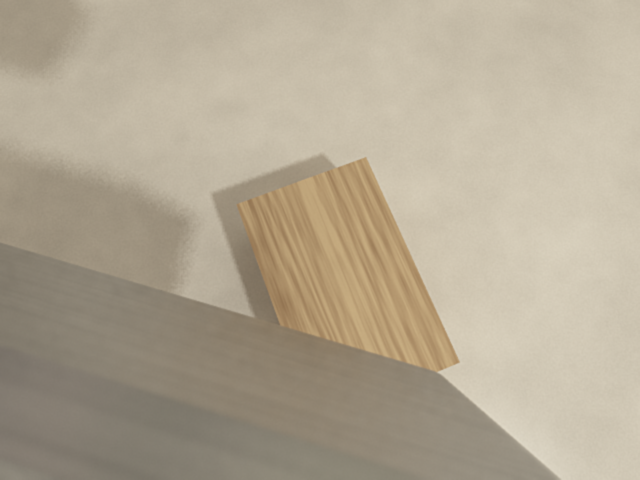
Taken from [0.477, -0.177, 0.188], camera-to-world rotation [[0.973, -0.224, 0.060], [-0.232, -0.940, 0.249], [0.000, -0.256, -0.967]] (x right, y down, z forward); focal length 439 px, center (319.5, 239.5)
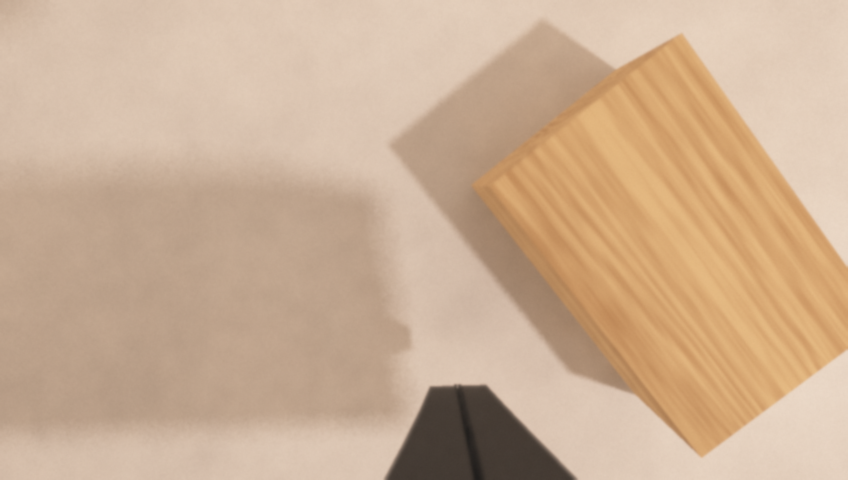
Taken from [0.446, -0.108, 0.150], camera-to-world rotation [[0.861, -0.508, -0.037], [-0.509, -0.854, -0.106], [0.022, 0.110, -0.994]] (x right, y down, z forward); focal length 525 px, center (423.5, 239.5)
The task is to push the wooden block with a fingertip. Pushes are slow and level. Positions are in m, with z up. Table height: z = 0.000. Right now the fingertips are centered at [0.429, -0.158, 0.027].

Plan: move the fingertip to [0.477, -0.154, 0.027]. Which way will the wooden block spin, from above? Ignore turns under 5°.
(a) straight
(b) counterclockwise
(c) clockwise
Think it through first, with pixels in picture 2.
The push goes from [457, 393] to [622, 281].
In picture 2, it goes mostly right.
The center of mass is at [654, 245]. Projected to the push's height, it's at [671, 249].
The push's line passes through the center of mass.
Pushing right, through the center of mass, slides it with almost no turn.
Answer: a

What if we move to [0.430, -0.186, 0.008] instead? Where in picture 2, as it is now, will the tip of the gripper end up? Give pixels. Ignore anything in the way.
[504, 446]
